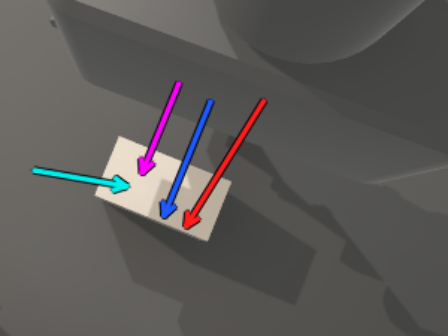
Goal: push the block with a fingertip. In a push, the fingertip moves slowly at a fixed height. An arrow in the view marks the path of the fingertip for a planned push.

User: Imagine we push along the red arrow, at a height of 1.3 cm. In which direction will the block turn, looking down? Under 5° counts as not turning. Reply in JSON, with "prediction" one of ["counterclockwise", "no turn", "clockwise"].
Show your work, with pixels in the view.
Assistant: The push goes from (263, 101) to (186, 225).
In the view, it goes mostly down.
The center of mass is at (162, 191).
The push's line passes right of the center of mass.
Pushing down, right of the center of mass, turns it clockwise.
Answer: {"prediction": "clockwise"}
